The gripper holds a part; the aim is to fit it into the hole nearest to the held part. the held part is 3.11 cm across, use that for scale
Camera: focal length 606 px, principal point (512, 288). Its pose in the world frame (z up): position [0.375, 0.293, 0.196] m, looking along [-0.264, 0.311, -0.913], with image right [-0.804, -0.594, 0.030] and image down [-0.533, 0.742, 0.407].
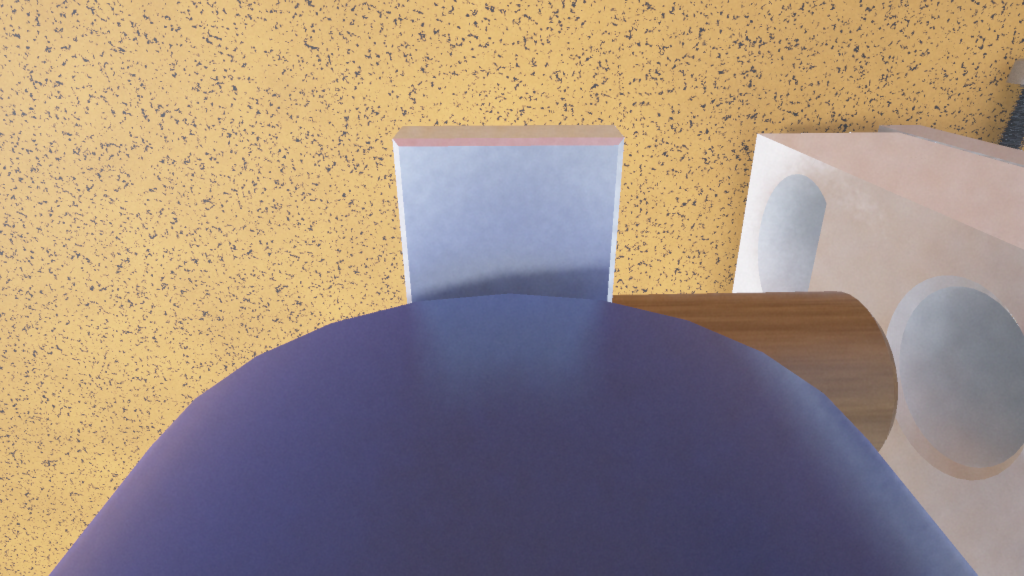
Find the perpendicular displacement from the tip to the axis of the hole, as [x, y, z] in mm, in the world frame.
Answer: [0.3, -0.5, 1.1]
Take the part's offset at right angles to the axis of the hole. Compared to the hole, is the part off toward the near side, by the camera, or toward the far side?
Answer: Toward the far side, 1.2 mm.
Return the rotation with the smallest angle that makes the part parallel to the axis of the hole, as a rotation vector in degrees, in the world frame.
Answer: [0, 0, 0]
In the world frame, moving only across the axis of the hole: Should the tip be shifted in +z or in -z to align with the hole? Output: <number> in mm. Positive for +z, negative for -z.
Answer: 1.1
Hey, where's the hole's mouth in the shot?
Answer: (947, 375)
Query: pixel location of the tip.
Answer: (848, 376)
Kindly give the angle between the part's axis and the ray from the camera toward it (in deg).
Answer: 60°
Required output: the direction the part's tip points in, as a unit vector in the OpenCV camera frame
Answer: [1.00, -0.02, 0.03]
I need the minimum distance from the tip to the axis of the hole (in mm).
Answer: 1.2 mm
